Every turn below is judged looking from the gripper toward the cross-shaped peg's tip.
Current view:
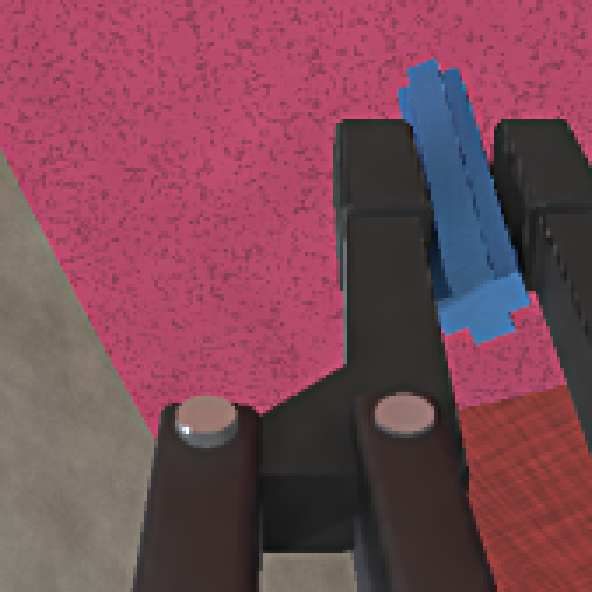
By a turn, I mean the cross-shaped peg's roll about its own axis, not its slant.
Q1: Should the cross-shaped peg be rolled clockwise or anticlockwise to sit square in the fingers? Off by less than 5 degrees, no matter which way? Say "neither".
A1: clockwise

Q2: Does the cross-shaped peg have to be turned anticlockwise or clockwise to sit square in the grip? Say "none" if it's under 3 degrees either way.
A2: clockwise
